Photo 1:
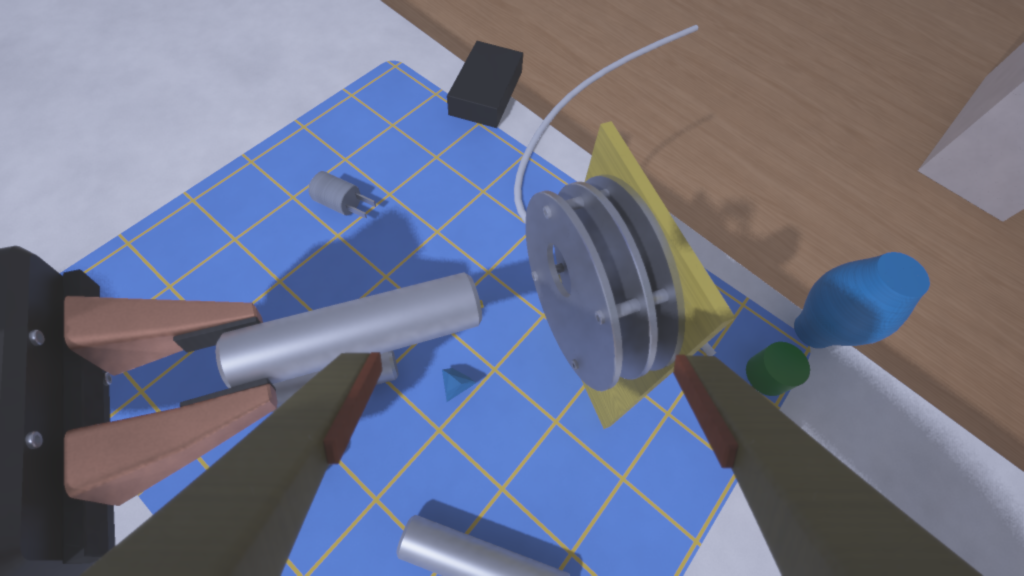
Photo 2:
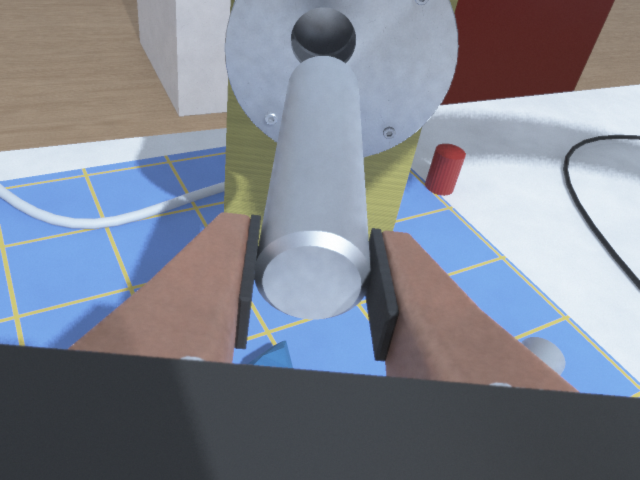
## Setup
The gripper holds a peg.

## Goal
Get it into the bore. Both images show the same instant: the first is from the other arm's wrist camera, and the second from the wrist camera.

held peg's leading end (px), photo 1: (475,298)
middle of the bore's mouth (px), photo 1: (558,270)
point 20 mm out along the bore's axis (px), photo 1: (516,283)
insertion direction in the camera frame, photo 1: [0.93, -0.30, 0.21]
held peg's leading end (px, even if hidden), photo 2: (323,88)
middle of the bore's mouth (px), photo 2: (323,41)
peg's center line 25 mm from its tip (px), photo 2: (321,121)
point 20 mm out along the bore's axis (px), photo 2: (323,62)
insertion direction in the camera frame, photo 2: [0.00, -0.65, 0.76]
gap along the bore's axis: 39 mm
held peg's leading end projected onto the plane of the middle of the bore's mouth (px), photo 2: (322,44)
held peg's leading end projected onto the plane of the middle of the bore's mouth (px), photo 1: (558,271)

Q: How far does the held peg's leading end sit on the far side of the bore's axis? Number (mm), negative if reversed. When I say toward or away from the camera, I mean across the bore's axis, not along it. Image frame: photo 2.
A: +1

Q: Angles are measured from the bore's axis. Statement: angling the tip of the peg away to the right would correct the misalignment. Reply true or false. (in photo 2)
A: false

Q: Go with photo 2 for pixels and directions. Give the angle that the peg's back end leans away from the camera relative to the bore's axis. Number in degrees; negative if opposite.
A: -3

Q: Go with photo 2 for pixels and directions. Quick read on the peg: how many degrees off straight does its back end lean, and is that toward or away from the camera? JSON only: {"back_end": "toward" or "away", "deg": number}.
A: {"back_end": "toward", "deg": 3}
